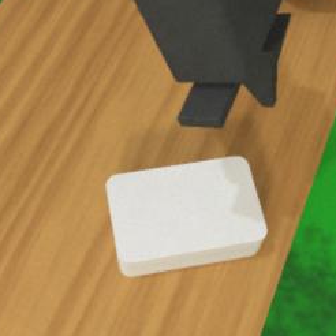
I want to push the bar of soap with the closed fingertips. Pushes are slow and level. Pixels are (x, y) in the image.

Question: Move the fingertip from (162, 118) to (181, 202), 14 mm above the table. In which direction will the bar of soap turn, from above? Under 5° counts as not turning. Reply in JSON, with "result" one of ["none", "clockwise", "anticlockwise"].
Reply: {"result": "none"}

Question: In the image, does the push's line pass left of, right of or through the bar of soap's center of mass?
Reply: Through it

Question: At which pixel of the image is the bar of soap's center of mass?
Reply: (184, 216)
